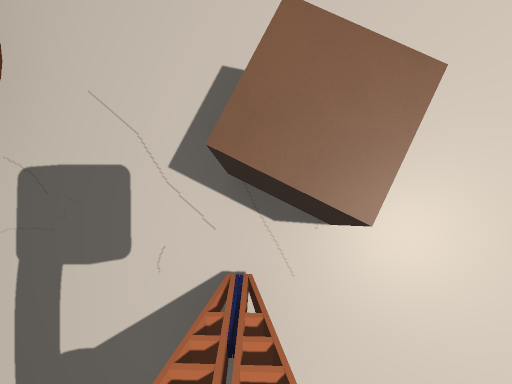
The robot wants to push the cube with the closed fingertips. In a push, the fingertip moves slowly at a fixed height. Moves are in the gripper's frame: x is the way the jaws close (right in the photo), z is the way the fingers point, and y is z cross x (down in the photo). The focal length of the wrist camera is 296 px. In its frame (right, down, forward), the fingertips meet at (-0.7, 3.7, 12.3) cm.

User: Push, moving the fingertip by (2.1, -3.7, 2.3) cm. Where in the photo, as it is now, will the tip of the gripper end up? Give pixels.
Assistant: (289, 177)

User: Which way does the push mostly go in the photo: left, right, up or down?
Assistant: up

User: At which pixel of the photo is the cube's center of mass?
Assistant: (312, 131)

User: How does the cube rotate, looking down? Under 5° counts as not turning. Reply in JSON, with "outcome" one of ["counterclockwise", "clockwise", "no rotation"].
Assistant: {"outcome": "no rotation"}

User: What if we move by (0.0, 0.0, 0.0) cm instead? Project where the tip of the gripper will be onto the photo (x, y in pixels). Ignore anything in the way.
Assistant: (240, 280)
